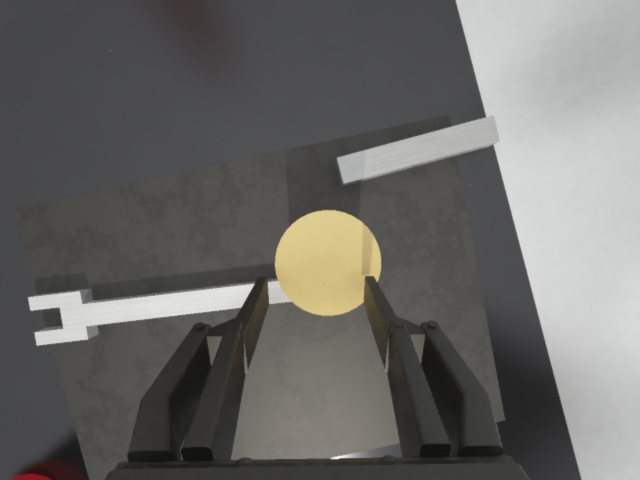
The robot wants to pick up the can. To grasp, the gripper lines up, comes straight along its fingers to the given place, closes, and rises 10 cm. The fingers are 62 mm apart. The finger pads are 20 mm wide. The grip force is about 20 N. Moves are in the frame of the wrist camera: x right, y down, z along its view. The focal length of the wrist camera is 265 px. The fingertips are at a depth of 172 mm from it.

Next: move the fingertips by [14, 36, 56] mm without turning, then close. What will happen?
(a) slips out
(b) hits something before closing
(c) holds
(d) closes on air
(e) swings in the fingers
d

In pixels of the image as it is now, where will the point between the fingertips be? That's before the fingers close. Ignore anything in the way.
[333, 319]

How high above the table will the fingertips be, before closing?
69 mm

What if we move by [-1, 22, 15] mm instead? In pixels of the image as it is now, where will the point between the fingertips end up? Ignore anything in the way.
[314, 317]

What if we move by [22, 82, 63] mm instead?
[342, 369]
